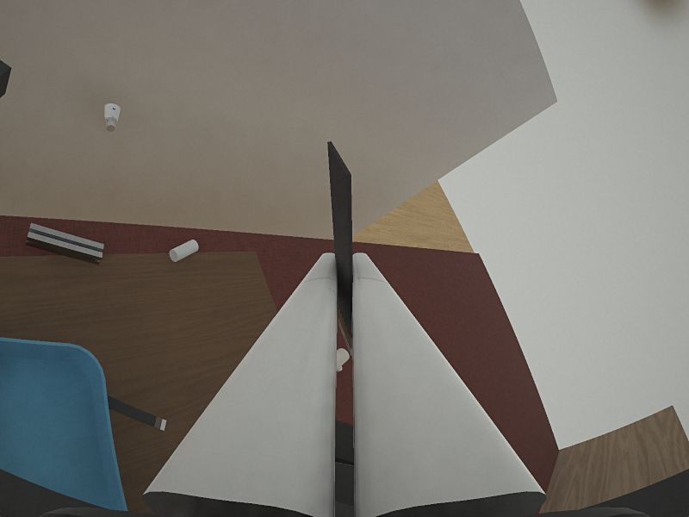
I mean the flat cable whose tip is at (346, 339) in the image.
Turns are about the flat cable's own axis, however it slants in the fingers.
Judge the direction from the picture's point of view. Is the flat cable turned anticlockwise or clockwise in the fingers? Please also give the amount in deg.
19 degrees anticlockwise
